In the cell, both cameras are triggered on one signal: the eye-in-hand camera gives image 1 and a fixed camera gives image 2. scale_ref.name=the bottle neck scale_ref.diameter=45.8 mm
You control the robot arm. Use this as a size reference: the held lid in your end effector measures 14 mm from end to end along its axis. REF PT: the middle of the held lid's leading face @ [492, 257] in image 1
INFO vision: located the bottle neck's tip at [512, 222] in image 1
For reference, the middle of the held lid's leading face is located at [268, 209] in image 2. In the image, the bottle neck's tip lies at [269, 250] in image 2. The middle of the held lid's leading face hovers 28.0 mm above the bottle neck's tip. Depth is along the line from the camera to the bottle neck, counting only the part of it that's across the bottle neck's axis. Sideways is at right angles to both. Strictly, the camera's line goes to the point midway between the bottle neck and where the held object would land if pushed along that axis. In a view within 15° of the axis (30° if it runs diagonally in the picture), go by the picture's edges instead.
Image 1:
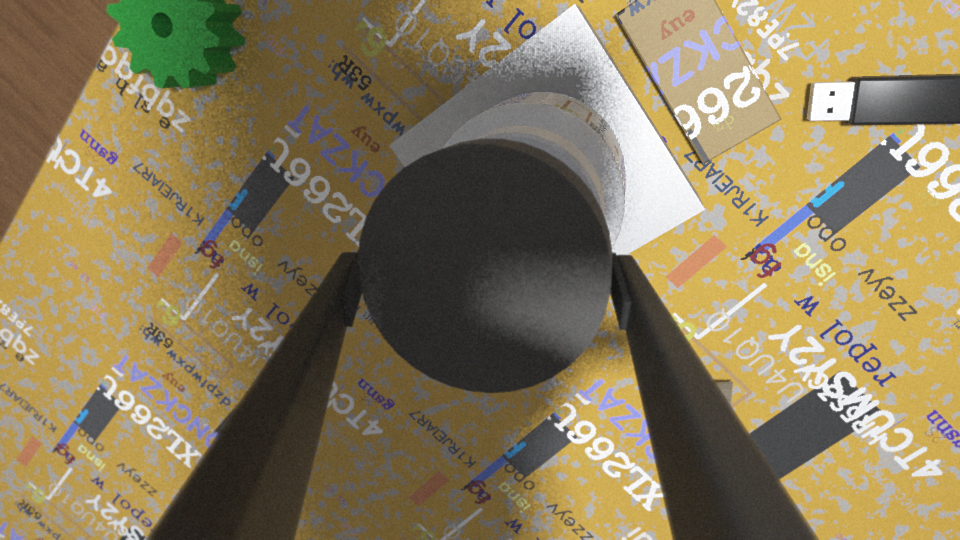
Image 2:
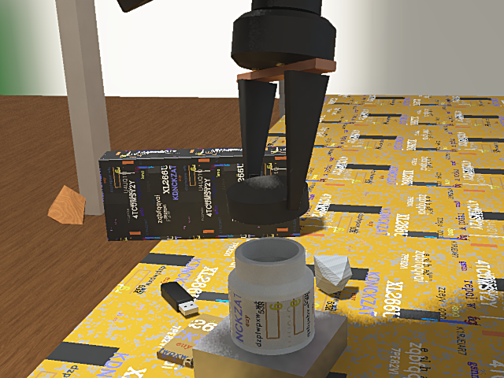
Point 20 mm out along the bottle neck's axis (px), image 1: [498, 245]
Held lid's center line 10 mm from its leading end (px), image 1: [483, 269]
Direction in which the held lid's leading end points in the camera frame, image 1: [0.21, -0.27, 0.94]
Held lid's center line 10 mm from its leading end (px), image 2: [267, 194]
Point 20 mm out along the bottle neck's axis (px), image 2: [269, 221]
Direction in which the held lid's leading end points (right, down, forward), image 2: [0.10, 0.94, 0.34]
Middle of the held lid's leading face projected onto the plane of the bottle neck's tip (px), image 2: [270, 249]
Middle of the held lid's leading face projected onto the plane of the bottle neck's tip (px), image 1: [513, 223]
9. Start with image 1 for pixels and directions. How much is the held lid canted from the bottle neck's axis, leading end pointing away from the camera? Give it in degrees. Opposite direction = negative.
+3
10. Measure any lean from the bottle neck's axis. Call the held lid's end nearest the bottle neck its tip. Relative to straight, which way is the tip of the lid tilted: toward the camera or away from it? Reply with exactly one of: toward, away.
away
